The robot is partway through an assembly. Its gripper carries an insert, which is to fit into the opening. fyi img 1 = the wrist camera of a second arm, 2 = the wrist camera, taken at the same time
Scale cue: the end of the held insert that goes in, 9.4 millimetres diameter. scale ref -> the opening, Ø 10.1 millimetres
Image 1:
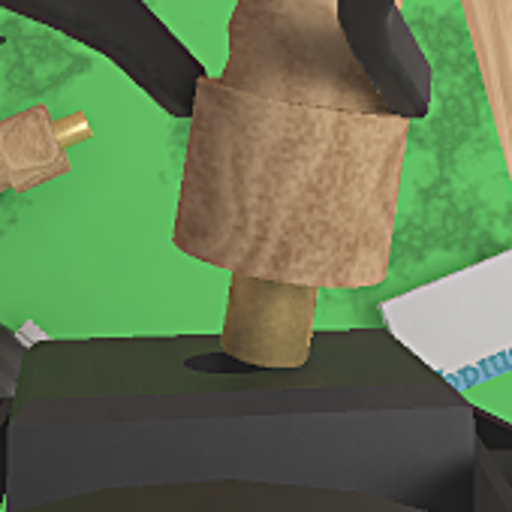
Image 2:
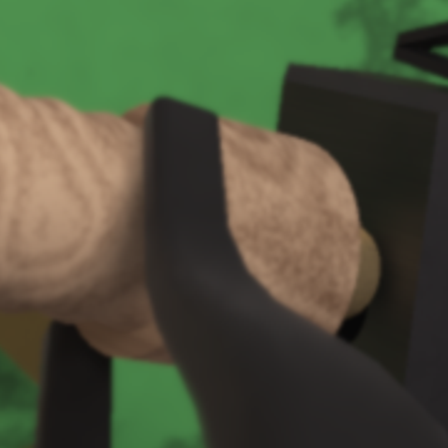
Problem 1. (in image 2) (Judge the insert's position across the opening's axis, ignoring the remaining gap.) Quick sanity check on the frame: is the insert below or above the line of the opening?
Above

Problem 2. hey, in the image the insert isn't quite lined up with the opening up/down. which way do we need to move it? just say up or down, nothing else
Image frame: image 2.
down

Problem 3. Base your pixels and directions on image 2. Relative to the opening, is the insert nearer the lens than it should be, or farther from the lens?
Nearer

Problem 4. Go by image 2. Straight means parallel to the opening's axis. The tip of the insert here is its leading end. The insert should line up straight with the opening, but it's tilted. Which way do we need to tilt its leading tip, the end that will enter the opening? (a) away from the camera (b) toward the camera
b

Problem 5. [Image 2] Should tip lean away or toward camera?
toward

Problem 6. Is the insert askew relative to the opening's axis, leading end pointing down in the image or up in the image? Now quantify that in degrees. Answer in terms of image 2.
Down, 7 degrees

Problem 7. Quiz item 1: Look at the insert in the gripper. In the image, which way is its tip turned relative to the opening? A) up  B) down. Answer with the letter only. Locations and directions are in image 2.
B
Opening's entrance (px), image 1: [230, 362]
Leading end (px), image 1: [263, 353]
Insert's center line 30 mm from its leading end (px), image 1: [306, 72]
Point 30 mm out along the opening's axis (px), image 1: [229, 82]
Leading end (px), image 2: [347, 271]
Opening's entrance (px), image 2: [337, 296]
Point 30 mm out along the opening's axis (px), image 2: [84, 293]
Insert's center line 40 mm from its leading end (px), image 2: [24, 202]
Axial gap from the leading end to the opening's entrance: 1 mm
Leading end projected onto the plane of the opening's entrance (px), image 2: [358, 271]
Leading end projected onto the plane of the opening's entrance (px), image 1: [263, 367]
